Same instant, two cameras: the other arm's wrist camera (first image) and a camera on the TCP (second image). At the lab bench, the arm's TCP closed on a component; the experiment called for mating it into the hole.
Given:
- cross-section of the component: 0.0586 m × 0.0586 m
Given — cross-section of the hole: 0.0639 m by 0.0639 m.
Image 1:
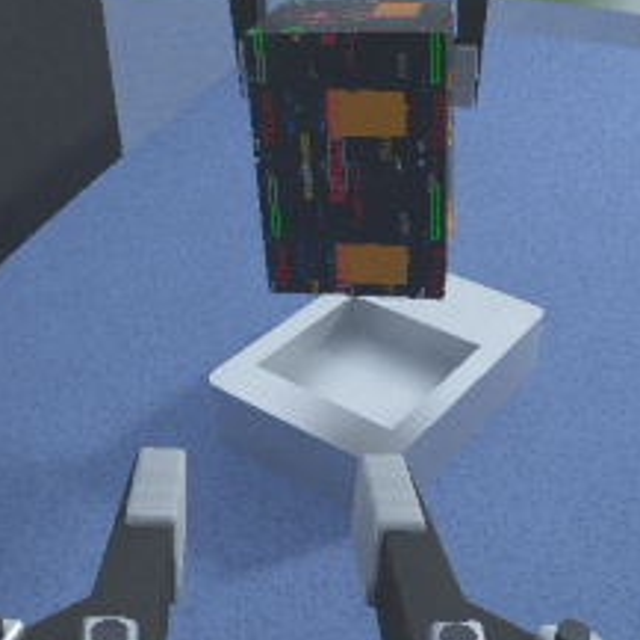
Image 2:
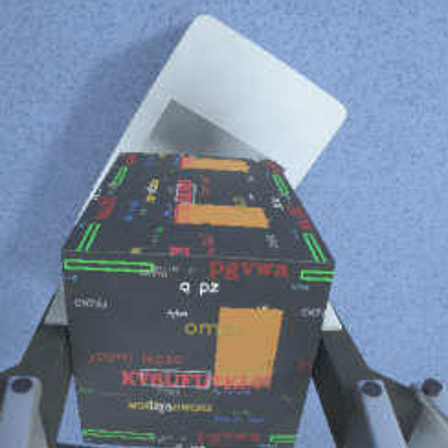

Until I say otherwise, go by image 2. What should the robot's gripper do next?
Turn the component 28.3° clockwise, as seen from its tail end. Then guide it straight in.
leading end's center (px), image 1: [366, 255]
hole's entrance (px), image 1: [370, 354]
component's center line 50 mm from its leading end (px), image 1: [361, 123]
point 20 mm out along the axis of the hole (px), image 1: [370, 311]
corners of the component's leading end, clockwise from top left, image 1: [302, 218], [451, 223], [444, 300], [268, 293]
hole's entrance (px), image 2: [194, 189]
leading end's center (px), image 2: [194, 227]
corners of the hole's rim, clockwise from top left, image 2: [171, 98], [286, 168], [215, 270], [104, 212]
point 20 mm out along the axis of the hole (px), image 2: [195, 204]
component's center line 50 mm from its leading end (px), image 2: [193, 289]
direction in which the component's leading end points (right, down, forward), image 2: [-0.04, -0.47, 0.88]
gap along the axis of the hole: 44.3 mm
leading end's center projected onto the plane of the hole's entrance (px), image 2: [191, 191]
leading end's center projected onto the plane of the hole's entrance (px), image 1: [366, 355]
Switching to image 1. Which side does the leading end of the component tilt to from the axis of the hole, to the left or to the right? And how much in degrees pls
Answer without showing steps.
right, 2.0°
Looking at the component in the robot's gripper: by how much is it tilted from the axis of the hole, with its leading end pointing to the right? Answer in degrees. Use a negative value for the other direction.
2.0
